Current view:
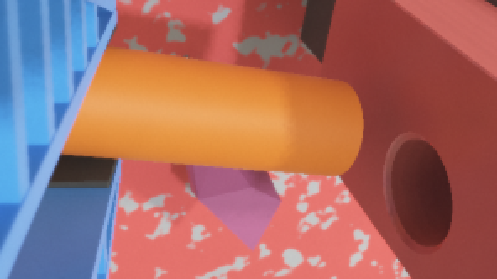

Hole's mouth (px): (414, 192)
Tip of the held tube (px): (333, 127)
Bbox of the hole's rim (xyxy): [386, 138, 447, 247]
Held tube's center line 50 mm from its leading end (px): (120, 102)
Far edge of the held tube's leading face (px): (307, 130)
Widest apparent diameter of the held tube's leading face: 96 px
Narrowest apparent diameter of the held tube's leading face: 55 px
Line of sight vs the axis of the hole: 57°
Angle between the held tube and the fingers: 70°
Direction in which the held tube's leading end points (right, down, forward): [0.91, 0.17, 0.38]
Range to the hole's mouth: 15.0 cm
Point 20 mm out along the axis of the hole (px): (326, 198)
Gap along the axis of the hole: 10.0 mm
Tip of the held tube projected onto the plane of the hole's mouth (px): (373, 126)

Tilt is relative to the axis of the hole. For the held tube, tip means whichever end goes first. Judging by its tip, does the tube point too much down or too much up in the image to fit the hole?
down

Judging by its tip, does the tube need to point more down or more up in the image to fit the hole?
up

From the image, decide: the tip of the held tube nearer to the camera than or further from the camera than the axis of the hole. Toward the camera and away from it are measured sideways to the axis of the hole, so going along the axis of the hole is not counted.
Further

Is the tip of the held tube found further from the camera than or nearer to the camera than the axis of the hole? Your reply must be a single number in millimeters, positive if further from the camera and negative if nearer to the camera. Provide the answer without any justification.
+13.5

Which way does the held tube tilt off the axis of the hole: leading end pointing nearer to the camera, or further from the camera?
Further
